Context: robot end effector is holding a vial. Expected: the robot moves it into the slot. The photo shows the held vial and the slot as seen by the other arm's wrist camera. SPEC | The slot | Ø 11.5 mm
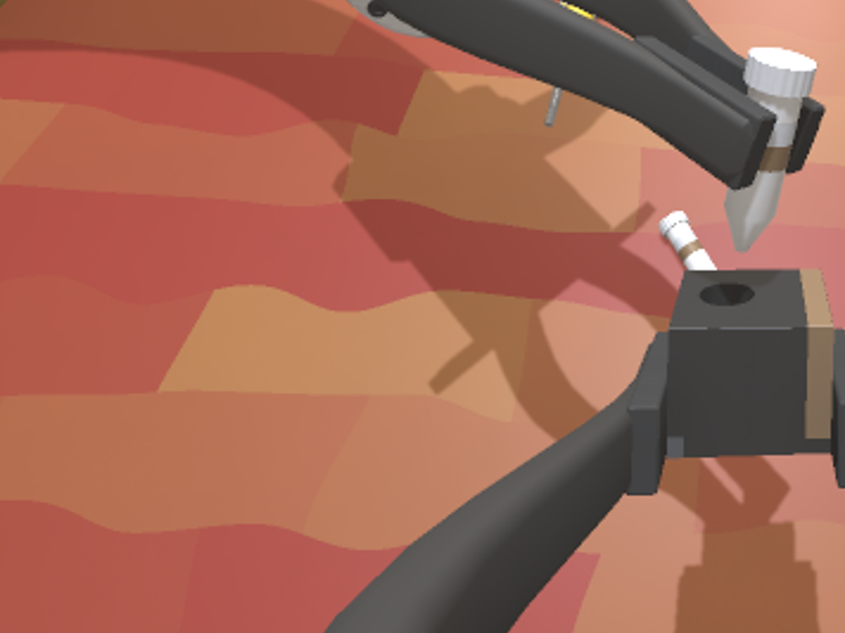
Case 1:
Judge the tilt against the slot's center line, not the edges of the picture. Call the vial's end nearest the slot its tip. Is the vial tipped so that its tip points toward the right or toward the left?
Its tip points toward the left.
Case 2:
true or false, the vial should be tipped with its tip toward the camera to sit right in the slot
true
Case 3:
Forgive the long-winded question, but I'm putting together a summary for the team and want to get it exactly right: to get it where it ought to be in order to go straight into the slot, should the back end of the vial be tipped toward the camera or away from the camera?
Away
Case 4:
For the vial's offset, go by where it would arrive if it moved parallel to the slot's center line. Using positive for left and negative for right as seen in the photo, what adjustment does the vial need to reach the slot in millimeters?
+3 mm
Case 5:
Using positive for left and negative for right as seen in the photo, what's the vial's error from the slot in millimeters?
-3 mm
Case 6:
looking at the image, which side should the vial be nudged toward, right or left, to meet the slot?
left
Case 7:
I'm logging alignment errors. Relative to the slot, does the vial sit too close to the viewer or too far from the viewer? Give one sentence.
It sits too close to the viewer.
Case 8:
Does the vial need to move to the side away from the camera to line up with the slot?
Yes
